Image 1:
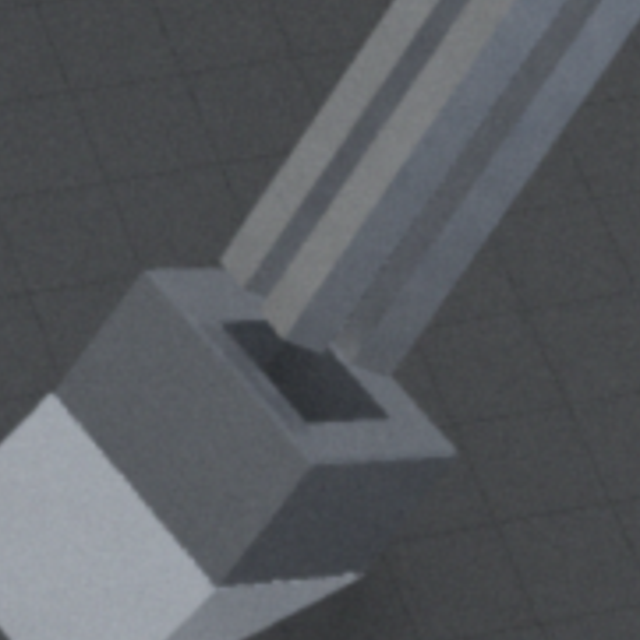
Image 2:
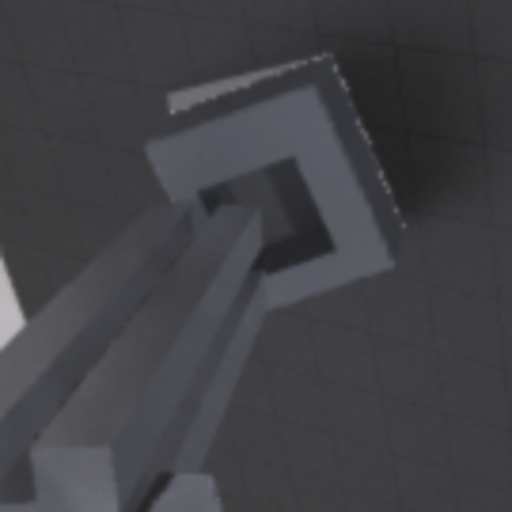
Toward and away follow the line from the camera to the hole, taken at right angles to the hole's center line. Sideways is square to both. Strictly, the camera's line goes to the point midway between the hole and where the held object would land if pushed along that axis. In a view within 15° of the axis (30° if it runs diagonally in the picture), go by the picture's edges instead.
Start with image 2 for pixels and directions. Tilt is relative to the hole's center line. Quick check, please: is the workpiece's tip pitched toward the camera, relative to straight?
No
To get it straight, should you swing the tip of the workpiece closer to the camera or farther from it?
closer
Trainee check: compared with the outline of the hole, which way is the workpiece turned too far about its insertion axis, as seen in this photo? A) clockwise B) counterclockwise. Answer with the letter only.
A
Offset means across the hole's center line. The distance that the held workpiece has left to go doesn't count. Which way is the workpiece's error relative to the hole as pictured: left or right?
Left
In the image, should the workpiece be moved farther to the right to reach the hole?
Yes
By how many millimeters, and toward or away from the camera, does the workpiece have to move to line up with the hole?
8 mm toward the camera.
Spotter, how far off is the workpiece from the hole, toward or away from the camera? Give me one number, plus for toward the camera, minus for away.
-8 mm
